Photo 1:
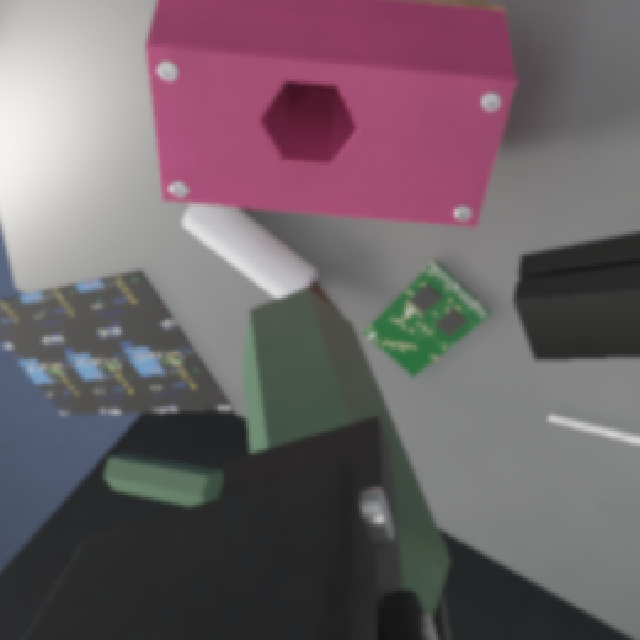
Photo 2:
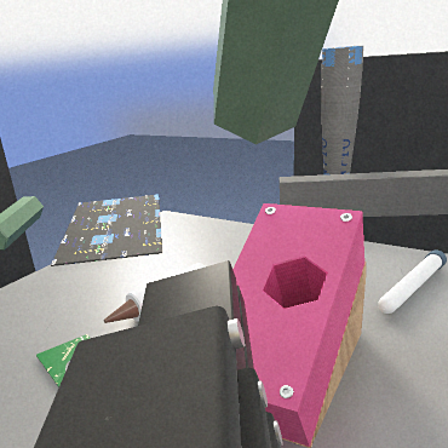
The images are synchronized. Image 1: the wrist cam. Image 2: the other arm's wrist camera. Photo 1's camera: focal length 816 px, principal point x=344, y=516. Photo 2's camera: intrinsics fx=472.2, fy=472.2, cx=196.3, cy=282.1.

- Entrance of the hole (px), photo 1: x=309, y=125
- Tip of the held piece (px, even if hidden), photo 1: x=296, y=342
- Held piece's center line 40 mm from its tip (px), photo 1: x=316, y=425
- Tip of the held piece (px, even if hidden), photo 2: x=253, y=110
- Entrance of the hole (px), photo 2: x=294, y=281
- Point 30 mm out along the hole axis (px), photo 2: x=282, y=232
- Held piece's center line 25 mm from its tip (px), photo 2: x=269, y=33
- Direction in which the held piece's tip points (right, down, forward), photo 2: [-0.05, 0.38, 0.92]
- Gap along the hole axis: 81 mm
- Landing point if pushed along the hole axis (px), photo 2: x=294, y=281
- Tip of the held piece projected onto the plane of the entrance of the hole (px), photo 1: x=309, y=125
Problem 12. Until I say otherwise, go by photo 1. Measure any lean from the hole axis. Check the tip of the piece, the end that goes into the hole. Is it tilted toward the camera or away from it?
Away from it
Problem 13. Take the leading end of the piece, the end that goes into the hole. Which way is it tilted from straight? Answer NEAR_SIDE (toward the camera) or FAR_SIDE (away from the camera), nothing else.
FAR_SIDE
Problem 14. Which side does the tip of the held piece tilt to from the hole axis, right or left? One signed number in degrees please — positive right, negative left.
-7
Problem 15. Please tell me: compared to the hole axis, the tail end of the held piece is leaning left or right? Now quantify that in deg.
Right, 7°
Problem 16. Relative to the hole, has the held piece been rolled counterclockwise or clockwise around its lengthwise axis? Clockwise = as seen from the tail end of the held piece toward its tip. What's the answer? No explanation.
Counterclockwise
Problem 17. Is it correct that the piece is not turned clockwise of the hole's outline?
Yes
